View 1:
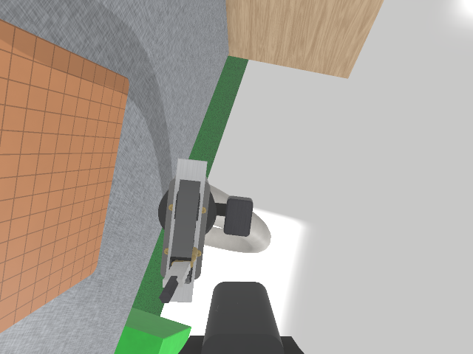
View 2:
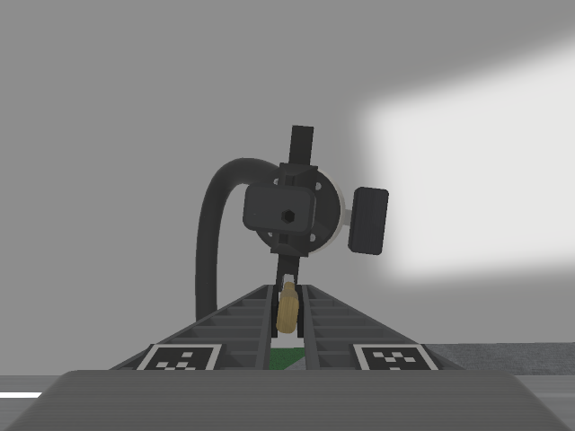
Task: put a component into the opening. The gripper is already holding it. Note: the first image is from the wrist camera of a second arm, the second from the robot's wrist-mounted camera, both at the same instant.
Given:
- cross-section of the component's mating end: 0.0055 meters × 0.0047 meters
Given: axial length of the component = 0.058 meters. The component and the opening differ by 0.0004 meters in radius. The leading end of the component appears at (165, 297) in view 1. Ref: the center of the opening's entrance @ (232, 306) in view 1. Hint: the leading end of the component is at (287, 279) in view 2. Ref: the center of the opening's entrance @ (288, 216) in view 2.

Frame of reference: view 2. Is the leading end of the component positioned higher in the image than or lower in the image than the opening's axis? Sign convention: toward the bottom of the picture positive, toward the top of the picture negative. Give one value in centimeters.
2.81
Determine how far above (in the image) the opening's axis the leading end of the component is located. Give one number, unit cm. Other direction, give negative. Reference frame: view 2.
-2.81
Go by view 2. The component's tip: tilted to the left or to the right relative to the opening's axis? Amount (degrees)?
5° left
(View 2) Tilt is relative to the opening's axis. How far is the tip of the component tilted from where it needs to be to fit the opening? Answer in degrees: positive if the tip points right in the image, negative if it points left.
-5°
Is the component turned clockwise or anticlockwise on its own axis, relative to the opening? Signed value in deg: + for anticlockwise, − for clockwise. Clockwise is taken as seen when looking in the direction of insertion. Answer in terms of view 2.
-2
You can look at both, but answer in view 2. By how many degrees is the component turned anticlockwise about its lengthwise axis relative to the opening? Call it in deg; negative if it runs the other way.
-2
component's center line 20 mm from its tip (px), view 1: (175, 277)
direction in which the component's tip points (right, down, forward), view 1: [-0.01, 0.08, -1.00]
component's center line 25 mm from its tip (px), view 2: (287, 291)
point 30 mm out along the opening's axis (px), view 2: (280, 217)
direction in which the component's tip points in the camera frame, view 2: [0.00, 0.00, 1.00]
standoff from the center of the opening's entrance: 0.15 cm
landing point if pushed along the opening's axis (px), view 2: (287, 279)
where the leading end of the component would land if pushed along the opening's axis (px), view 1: (164, 299)
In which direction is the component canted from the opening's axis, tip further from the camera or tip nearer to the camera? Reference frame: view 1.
further
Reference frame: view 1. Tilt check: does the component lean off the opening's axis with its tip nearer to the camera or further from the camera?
further
